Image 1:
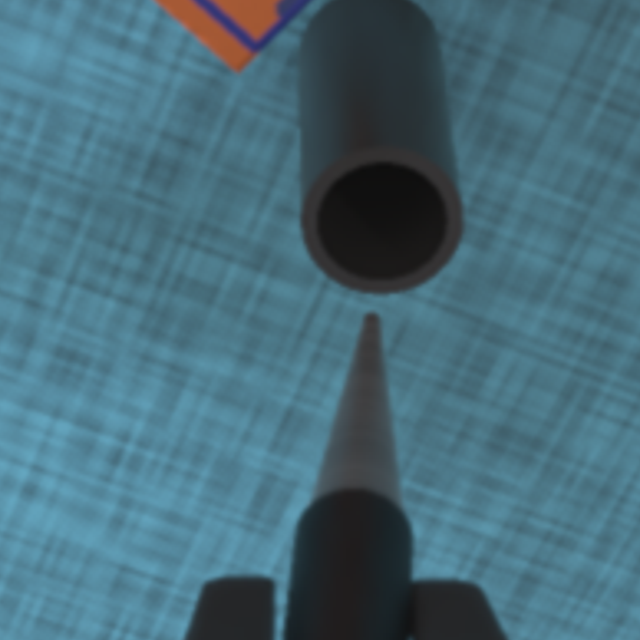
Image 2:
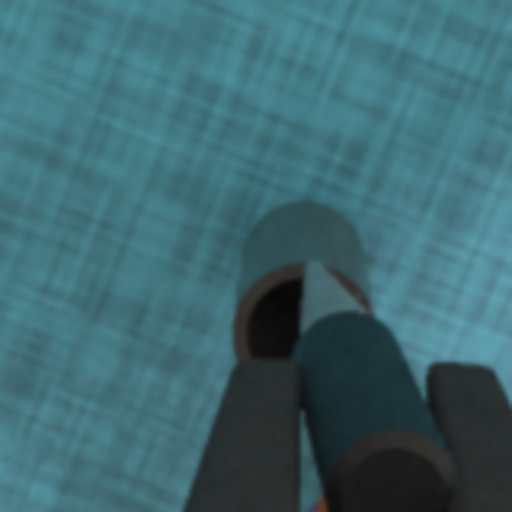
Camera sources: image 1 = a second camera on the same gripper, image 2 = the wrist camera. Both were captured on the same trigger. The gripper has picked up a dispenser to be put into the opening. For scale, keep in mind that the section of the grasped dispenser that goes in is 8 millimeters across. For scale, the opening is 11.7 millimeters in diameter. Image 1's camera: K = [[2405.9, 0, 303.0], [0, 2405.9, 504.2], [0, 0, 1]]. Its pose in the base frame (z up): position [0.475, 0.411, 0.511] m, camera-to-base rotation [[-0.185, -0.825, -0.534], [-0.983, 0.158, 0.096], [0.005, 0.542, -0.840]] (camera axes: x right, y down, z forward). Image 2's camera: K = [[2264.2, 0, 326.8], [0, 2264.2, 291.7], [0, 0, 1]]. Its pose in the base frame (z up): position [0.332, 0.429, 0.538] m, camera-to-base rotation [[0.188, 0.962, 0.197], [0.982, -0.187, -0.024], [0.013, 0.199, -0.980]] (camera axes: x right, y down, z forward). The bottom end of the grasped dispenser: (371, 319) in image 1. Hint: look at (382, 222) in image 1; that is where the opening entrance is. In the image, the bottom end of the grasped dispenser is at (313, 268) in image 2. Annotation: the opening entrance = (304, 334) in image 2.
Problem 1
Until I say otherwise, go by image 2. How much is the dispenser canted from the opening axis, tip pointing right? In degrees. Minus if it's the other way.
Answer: -4

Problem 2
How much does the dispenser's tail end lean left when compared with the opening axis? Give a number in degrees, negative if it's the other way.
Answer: -4

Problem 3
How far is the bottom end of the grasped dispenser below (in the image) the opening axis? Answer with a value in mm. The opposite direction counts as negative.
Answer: -7.5

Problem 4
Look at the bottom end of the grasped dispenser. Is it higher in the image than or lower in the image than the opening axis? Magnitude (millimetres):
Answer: Higher, 7.5 mm

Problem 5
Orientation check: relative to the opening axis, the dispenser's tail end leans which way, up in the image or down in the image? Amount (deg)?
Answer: Down, 1 deg

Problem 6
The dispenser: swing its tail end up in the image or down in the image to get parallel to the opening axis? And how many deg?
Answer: Up, 1 deg

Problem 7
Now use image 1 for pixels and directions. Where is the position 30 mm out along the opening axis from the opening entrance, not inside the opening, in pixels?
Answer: (394, 392)

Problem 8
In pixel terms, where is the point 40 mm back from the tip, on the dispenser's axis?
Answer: (352, 561)

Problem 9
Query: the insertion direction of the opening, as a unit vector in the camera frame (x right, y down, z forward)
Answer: [-0.01, -0.54, 0.84]

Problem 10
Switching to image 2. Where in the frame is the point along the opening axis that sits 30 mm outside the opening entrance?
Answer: (305, 410)

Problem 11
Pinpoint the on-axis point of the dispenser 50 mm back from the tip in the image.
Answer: (363, 409)

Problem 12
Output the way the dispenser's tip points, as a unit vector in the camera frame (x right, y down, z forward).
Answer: [-0.08, -0.22, 0.97]

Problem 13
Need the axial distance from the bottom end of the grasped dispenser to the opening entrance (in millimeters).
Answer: 4.1 mm

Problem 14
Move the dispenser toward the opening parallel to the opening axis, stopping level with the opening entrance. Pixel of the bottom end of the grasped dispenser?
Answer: (313, 260)

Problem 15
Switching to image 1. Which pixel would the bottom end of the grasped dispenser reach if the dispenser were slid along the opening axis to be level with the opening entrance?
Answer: (370, 297)

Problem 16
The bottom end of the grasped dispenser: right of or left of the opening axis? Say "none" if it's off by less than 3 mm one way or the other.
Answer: none

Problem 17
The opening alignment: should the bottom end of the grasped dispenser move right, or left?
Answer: Right

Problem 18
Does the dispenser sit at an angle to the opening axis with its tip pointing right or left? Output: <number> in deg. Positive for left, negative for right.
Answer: -4
